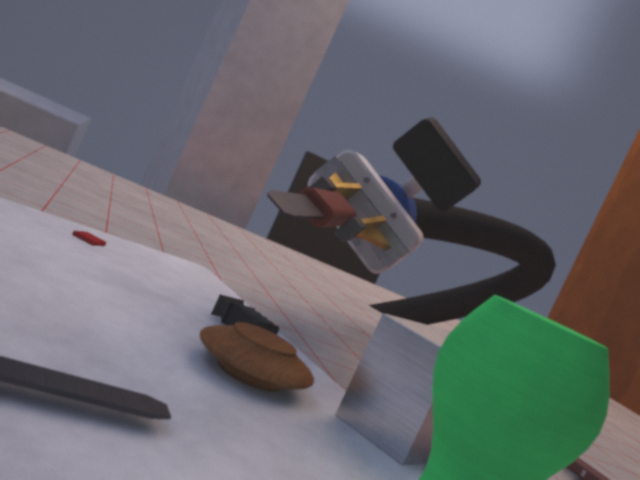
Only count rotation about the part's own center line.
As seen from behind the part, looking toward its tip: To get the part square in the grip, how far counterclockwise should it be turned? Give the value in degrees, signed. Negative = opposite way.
5
